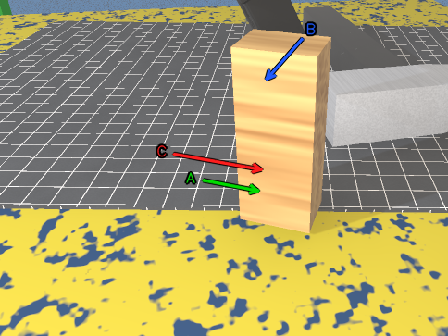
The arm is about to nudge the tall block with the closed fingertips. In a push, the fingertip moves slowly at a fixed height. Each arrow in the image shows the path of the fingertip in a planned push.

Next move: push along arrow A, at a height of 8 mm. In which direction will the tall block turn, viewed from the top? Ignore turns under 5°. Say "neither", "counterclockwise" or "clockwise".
neither
